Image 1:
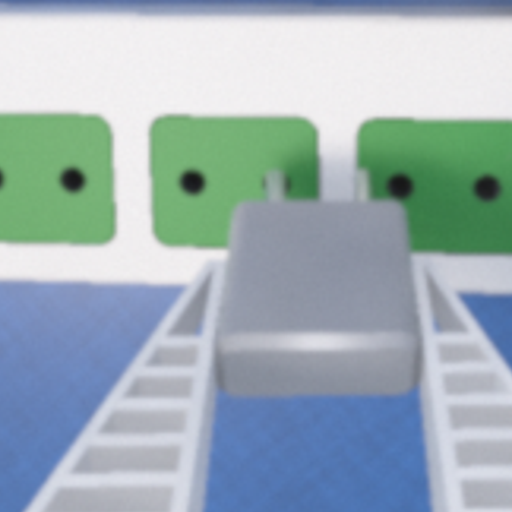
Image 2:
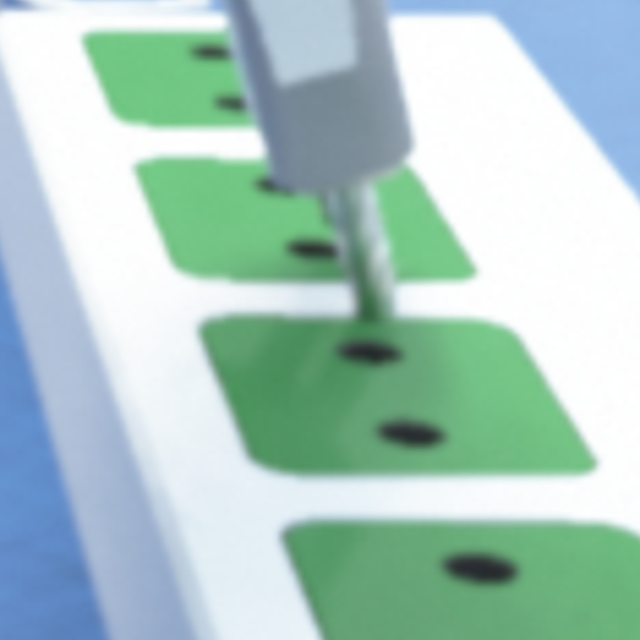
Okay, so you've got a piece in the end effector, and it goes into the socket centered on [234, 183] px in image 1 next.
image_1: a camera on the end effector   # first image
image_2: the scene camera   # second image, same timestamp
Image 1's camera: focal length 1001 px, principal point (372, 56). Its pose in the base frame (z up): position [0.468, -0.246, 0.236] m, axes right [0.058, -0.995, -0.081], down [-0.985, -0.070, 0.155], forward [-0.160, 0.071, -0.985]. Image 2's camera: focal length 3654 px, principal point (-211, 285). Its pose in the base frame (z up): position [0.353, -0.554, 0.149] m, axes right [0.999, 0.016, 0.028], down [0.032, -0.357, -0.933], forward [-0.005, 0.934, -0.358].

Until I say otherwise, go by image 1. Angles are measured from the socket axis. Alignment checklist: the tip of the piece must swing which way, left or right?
right
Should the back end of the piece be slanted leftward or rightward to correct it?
It should be slanted leftward.
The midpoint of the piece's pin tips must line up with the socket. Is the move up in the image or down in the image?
Down
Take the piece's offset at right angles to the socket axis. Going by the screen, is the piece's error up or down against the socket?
The error is up on the screen.
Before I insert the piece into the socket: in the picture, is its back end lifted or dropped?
Dropped
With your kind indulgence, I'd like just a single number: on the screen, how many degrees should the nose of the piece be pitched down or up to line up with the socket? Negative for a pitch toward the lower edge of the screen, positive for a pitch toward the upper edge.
-18°
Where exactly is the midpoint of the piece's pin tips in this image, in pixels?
(319, 176)
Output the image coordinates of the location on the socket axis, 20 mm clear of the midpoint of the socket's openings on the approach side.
(212, 210)
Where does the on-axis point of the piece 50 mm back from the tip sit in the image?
(318, 335)
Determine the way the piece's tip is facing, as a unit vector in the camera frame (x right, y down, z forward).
[-0.05, -0.45, 0.89]
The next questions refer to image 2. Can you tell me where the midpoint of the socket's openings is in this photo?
(299, 216)
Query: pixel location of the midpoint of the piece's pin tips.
(361, 265)
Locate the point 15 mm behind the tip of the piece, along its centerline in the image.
(330, 132)
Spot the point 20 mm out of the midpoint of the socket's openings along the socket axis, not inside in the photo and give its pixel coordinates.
(314, 28)
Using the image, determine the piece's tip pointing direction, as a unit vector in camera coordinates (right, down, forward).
[0.27, 0.84, 0.47]
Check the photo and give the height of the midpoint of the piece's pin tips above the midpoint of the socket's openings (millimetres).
2.0 mm
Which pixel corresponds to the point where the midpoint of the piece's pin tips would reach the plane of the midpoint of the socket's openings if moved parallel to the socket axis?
(359, 284)
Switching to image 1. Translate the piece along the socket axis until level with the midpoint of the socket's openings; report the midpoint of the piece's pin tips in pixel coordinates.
(320, 174)
